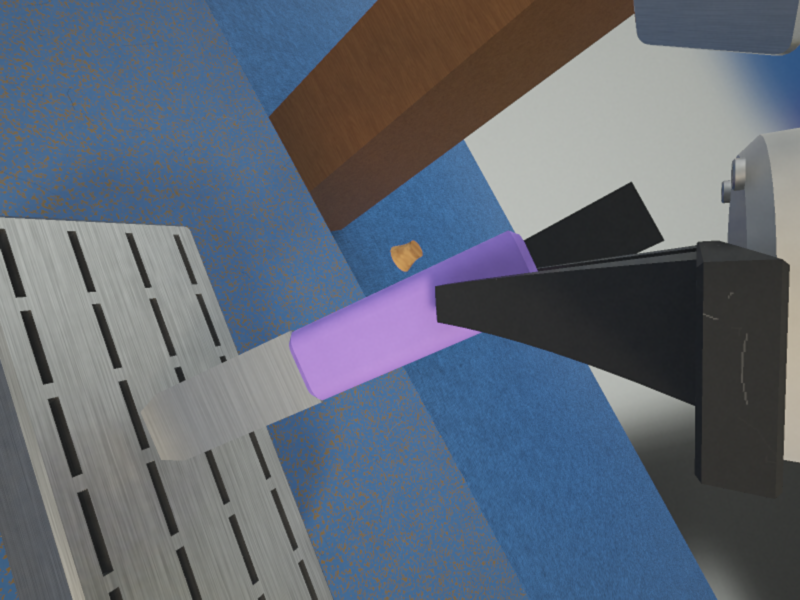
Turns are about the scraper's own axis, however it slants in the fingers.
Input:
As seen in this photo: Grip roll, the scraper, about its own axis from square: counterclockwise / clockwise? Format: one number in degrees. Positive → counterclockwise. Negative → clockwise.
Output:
6
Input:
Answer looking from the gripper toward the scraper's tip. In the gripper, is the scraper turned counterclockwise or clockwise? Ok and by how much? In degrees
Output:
6° counterclockwise
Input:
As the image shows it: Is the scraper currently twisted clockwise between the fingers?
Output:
No
